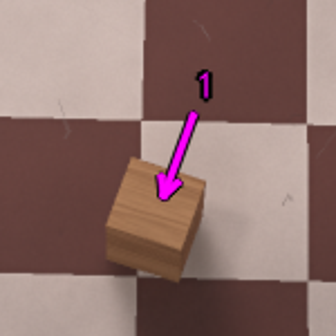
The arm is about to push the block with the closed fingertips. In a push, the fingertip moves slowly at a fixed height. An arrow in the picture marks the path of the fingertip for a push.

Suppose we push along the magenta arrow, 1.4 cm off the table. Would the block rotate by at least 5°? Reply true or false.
false
